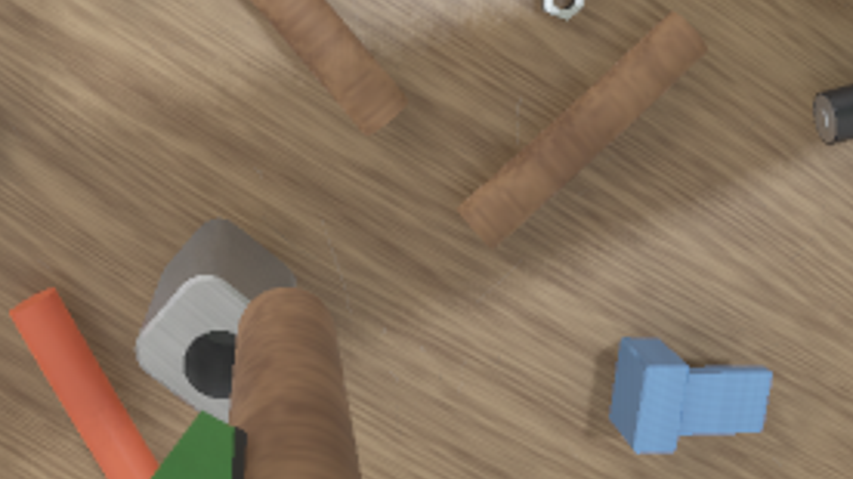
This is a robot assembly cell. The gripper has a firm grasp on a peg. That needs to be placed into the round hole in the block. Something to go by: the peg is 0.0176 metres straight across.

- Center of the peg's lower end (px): (286, 333)
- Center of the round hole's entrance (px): (220, 365)
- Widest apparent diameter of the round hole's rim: 74 px
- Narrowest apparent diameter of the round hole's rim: 68 px
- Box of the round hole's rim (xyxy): [183, 330, 257, 398]
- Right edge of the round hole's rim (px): (257, 367)
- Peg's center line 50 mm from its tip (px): (290, 441)
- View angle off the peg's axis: 18°
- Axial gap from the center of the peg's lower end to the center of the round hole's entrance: 87.1 mm
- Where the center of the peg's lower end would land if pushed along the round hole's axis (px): (282, 229)
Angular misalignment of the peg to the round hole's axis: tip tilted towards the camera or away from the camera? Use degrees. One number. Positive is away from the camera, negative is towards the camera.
0
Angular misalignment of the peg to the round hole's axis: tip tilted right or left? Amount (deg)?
0°
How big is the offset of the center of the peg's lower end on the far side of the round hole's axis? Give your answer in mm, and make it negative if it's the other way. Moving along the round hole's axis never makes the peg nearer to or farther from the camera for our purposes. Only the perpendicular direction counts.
-37.7
